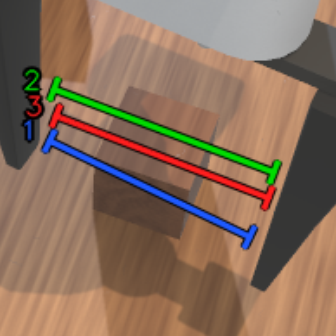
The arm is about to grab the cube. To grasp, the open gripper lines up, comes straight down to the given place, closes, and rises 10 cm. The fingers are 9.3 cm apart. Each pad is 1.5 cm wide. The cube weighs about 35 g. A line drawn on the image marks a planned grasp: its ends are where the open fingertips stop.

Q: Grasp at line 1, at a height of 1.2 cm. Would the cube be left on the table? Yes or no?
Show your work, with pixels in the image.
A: Open fingertips: [49, 140] and [249, 236]
Way in: clear.
The fingers overlap it by 2.7 cm from their tips.
Width at the pads: 4.1 cm
Once gripped, the pads press on it about 5° from head-on.
Weight: about 35 g
Center of mass: [154, 163], 0.8 cm horizontally from the middle of where it's gripped
The pads can hold that.
Answer: No
